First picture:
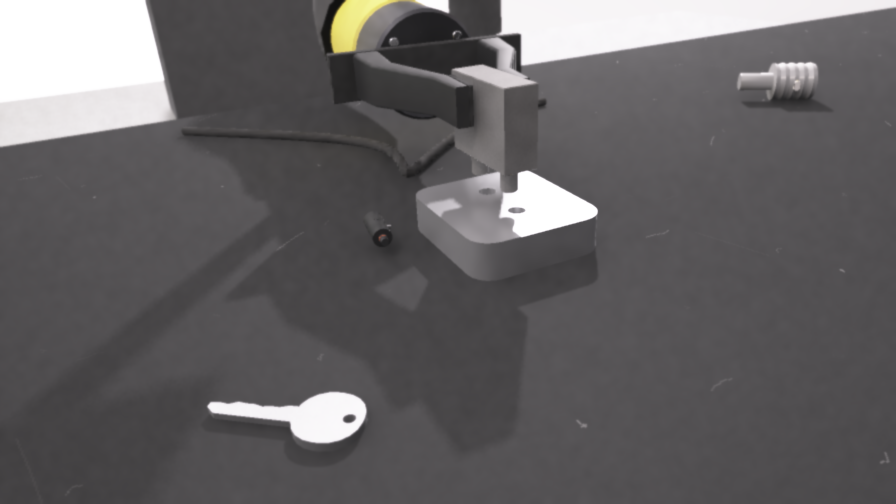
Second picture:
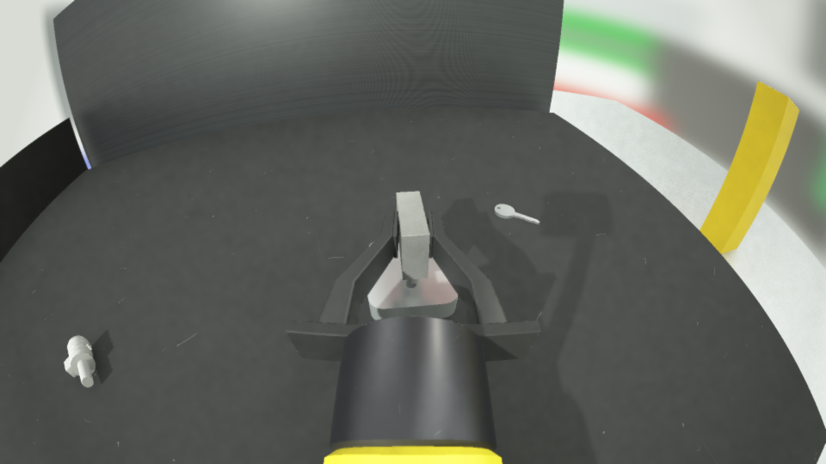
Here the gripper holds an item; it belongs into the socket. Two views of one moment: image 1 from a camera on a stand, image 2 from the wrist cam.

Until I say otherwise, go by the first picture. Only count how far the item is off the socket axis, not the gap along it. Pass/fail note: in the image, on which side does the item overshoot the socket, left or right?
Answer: Left

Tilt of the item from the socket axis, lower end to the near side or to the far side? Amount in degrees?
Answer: 0°

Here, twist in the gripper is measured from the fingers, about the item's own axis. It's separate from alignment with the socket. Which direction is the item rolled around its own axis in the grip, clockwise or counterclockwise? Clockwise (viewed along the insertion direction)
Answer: counterclockwise

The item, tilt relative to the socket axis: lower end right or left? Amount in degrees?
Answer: 0°

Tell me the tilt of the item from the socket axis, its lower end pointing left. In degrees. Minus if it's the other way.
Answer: 0

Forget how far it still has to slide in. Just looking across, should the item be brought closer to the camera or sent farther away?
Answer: closer

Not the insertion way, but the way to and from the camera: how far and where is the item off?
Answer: 2.7 mm too far from the camera
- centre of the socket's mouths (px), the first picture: (501, 200)
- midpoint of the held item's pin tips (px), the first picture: (494, 181)
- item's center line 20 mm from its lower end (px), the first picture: (493, 137)
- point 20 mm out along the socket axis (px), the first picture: (501, 156)
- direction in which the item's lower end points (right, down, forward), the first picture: [0.05, 0.89, 0.45]
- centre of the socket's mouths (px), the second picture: (409, 270)
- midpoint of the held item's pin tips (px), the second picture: (411, 266)
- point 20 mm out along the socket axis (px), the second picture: (408, 249)
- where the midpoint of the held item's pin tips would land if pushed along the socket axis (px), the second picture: (411, 273)
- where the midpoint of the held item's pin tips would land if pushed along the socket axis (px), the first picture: (494, 198)

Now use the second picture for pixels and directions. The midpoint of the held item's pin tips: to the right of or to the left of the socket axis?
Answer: right

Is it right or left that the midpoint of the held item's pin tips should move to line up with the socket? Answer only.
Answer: left
